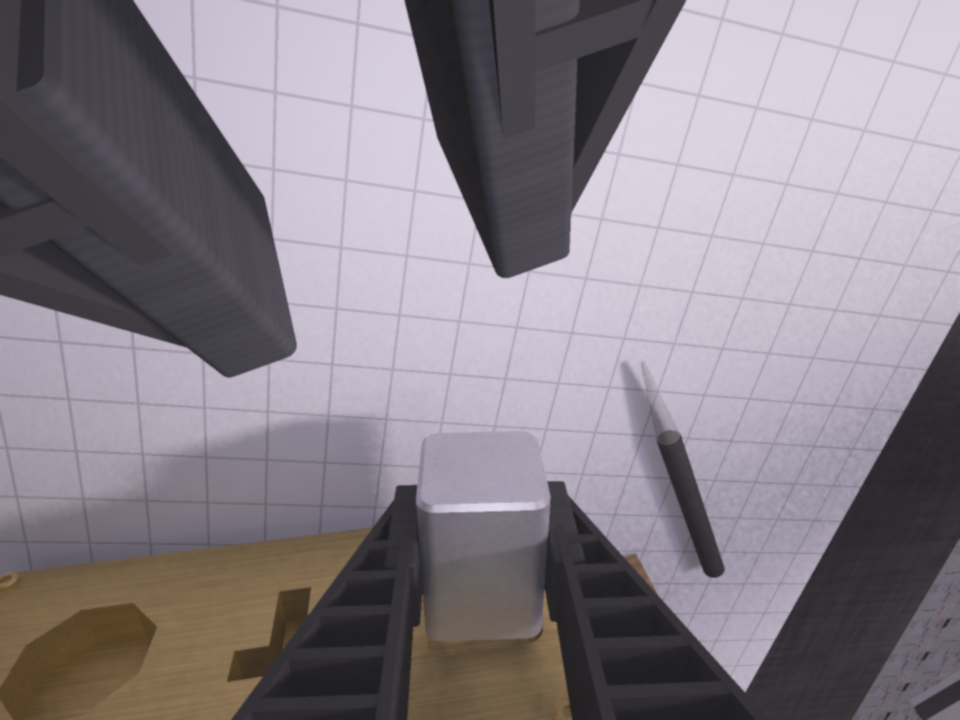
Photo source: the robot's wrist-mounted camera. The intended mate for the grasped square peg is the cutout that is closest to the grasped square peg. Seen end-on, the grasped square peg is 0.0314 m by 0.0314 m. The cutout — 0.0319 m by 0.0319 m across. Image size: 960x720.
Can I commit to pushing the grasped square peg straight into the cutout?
No. Twist the grasped square peg 7° anticlockwise, as seen from its tail end. Shift the grasped square peg 0.9 mm to the left and 1.0 mm further from the camera. Then slide it straight in.
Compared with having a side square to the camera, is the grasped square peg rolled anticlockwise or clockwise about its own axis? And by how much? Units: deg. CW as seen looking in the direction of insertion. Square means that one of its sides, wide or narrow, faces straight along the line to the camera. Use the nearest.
anticlockwise, 2°
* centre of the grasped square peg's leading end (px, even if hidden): (482, 594)
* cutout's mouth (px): (479, 600)
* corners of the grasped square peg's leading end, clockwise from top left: (433, 557), (526, 554), (538, 636), (429, 640)
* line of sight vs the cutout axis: 40°
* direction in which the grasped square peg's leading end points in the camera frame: [0.00, 0.89, 0.45]
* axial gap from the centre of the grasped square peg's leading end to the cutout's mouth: 3.7 mm
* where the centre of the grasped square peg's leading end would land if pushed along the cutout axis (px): (482, 603)
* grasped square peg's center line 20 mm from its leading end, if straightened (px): (480, 541)
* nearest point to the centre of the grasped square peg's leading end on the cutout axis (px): (478, 591)
